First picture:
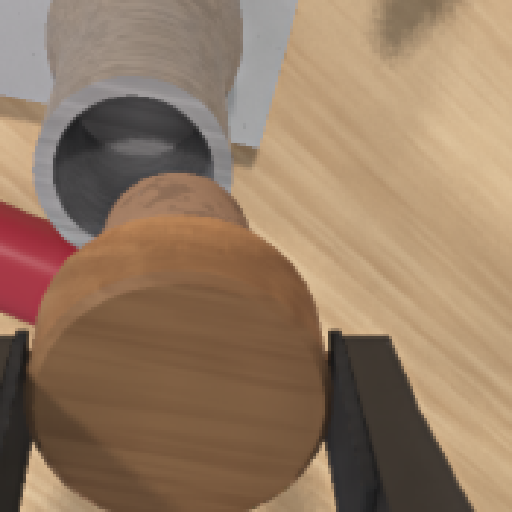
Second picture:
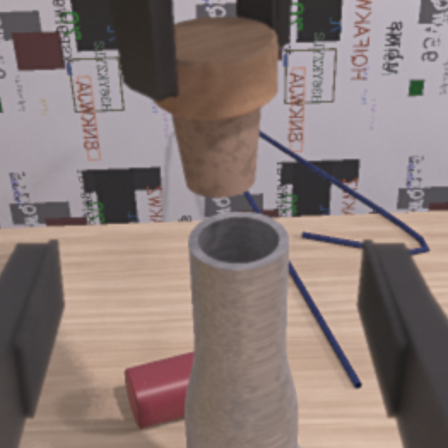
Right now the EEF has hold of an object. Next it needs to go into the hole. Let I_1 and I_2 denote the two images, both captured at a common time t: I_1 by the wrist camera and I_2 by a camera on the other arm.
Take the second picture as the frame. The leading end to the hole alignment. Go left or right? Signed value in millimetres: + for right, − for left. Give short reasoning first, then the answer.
Leading end at (220, 180), hole at (238, 239)
Gap along the axis ≈ 23.4 mm
Pushed straight in, it lands at (222, 248)
Its miss has a component of 16.2 px left
Scale that way ≈ 3.39 px/mm
Offset = 16.2 / 3.39 = 4.8 mm
Answer: 4.8
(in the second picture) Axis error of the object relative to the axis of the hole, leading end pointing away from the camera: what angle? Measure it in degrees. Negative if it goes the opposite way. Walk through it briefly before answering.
If it were straight, the object would be seen about 59° from end-on
It's seen about 60° from end-on
Its tail end leans 60 - 59 = 1° away from the camera, so its leading end points toward the camera
Answer: -1
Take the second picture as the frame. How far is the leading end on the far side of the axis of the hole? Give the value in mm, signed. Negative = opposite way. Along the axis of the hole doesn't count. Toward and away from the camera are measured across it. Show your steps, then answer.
The second picture: leading end at (220, 180), hole at (238, 239)
The first picture: leading end at (176, 239), hole at (133, 173)
Let g be the gap along the axis, d the offset away from the second picture's camera, and s the offset to the right in the second picture
s ≈ -4.8 mm
In the second picture it looks 16.5 mm out along the axis: 0.82 g + 0.58 d + 0.01 s = 16.5
In the first picture it looks 6.6 mm across the axis (right is positive): -0.62 d - 0.78 s = 6.6
Solving: g = 23.4 mm, d = -4.6 mm
Answer: -4.6
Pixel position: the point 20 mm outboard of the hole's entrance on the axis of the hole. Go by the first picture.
(128, 228)
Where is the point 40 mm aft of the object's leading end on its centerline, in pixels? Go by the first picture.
(178, 408)
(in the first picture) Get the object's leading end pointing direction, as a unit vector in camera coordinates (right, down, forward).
[-0.01, -0.52, 0.85]
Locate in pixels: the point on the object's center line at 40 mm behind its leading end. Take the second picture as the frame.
(211, 40)
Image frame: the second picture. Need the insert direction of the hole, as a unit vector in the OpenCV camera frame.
[0.03, 0.81, 0.59]
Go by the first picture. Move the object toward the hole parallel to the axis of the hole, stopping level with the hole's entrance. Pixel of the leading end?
(177, 174)
